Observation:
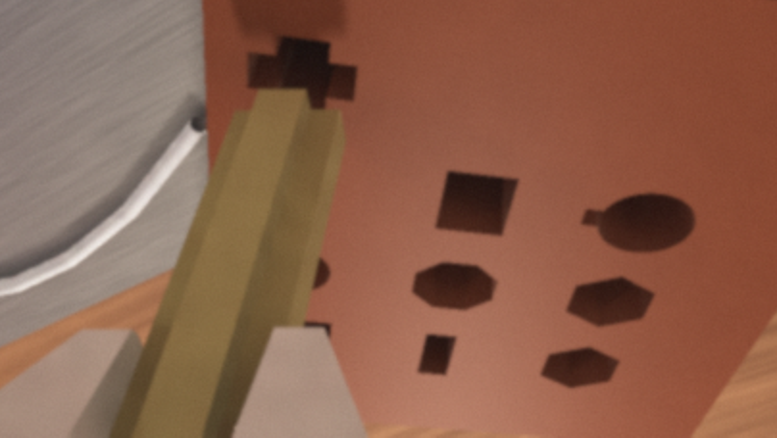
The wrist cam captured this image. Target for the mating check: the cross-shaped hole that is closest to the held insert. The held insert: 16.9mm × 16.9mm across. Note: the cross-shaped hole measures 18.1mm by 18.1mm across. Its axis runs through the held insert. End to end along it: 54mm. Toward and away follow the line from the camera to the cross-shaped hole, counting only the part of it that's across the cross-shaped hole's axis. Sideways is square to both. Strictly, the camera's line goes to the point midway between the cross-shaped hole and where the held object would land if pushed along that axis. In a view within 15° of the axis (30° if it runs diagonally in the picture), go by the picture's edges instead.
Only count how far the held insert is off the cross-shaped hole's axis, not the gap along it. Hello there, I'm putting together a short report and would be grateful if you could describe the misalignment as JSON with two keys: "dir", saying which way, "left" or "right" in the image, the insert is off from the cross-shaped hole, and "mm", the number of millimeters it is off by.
{"dir": "right", "mm": 0.7}
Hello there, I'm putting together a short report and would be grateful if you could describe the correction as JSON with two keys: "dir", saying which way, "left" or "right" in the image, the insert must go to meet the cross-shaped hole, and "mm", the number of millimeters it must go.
{"dir": "left", "mm": 0.7}
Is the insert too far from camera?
Yes
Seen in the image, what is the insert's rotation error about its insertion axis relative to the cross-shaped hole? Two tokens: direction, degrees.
anticlockwise 11
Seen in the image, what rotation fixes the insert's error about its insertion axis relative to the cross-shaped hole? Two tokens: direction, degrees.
clockwise 11
